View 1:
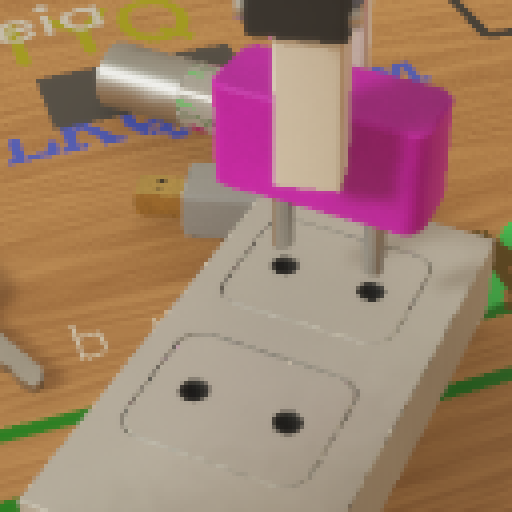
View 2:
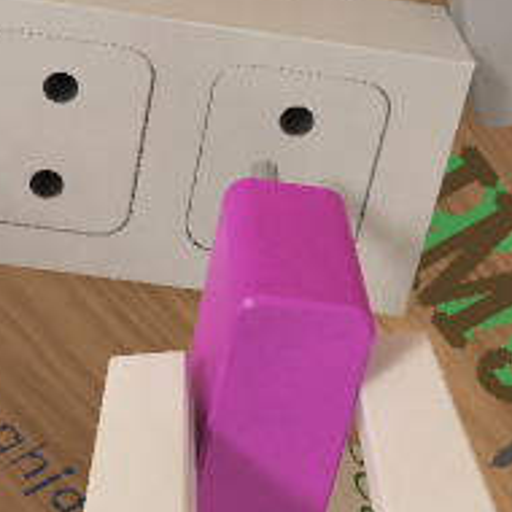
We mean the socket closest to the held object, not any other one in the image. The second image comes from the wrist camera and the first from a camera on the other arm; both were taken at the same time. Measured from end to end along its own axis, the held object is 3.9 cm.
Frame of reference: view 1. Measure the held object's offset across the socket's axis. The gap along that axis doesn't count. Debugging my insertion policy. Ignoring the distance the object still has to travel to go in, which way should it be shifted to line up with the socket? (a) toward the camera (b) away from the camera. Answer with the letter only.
b
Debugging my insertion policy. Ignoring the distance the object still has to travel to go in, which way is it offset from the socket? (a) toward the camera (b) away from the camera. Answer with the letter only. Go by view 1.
a
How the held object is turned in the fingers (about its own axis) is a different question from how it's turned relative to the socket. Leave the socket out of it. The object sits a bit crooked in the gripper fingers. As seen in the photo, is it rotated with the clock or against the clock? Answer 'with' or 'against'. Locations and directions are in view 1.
with
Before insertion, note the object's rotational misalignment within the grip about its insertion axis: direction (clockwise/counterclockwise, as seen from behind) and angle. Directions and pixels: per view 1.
Clockwise, 15°
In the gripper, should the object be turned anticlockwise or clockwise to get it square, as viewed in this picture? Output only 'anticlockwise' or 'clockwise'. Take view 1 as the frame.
anticlockwise
